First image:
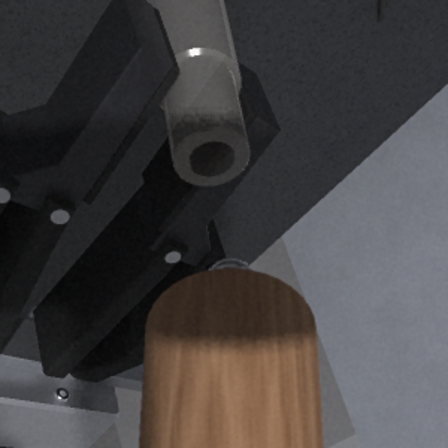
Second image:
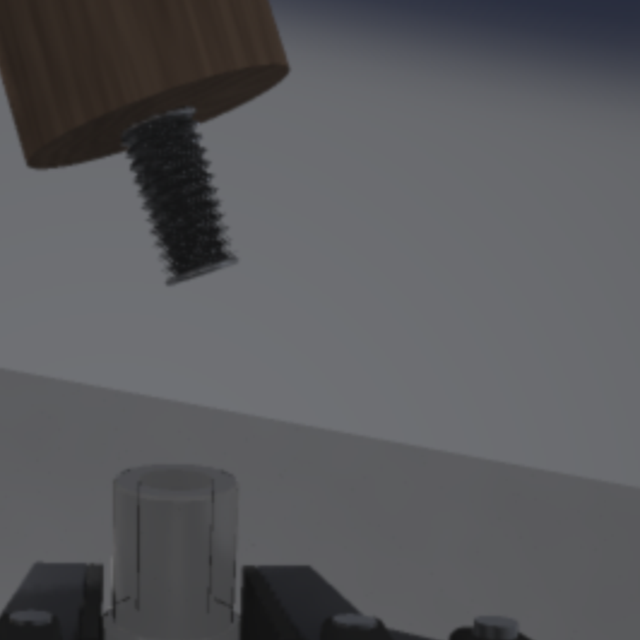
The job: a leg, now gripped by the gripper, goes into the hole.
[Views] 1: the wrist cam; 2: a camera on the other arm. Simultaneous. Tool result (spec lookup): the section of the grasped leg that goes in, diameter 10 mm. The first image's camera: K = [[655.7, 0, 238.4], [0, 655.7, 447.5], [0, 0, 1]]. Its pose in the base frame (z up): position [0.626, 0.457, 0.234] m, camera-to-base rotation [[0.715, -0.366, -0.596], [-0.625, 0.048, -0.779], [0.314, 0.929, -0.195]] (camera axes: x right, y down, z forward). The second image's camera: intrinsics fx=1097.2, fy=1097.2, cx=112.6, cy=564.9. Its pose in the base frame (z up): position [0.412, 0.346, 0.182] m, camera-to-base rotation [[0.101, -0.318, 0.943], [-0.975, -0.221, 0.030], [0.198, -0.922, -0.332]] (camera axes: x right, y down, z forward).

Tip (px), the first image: (231, 275)
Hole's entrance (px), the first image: (211, 159)
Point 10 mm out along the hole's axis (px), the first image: (218, 196)
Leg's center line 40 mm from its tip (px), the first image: (231, 419)
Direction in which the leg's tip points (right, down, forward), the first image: [-0.01, -0.80, 0.60]
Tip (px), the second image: (202, 274)
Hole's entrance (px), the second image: (176, 479)
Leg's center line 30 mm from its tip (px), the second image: (128, 28)
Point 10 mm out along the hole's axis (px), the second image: (178, 407)
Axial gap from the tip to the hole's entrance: 27.6 mm
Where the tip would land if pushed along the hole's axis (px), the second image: (195, 486)
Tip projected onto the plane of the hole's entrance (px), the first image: (211, 173)
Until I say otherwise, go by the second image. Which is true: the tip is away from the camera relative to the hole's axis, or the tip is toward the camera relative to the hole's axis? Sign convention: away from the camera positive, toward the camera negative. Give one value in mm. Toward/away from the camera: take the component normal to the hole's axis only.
-3.0
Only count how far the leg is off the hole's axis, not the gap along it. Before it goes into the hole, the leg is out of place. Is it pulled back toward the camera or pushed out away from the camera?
Pulled back
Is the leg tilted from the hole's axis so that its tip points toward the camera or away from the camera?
Toward
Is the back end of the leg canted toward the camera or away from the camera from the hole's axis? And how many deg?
Away, 7°
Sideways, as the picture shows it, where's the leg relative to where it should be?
Too far right
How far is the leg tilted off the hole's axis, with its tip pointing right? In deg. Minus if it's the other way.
+19
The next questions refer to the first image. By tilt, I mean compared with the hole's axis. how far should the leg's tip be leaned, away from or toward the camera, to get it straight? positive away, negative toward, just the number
-19°
